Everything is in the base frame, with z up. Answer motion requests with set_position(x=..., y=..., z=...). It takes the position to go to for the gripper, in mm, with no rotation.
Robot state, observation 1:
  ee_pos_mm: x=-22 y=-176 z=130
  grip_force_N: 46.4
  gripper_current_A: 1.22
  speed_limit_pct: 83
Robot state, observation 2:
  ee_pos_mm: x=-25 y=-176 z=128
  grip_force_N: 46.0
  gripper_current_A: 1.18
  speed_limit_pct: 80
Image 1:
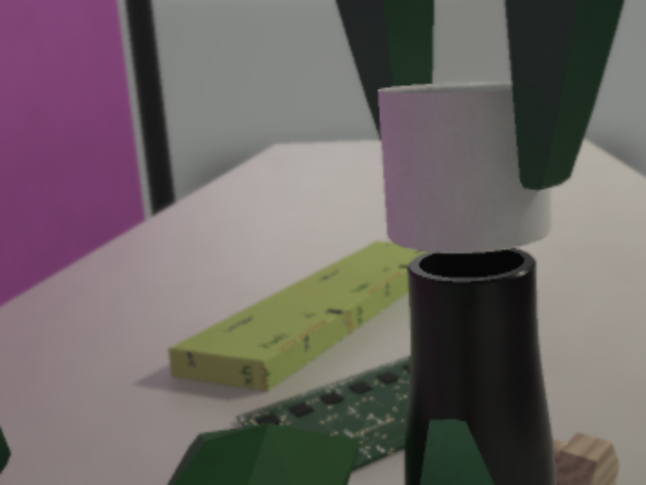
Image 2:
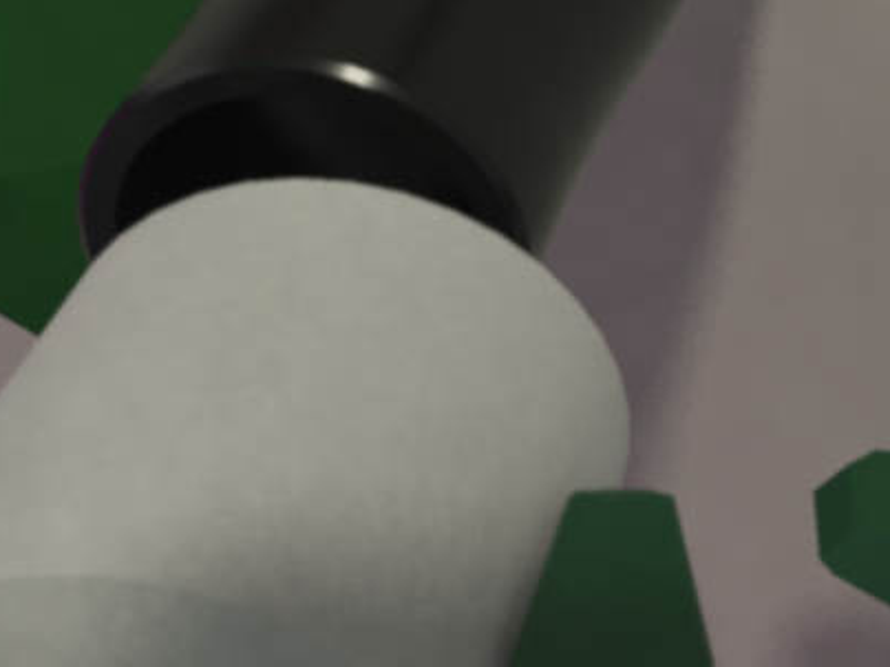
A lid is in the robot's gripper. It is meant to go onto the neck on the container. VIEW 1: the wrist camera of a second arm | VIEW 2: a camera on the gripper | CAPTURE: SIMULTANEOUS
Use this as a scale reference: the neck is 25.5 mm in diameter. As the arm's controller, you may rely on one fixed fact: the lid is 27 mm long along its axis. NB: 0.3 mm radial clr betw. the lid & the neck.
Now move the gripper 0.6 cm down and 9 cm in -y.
set_position(x=-25, y=-266, z=122)
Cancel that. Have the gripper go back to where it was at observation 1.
set_position(x=-22, y=-176, z=130)
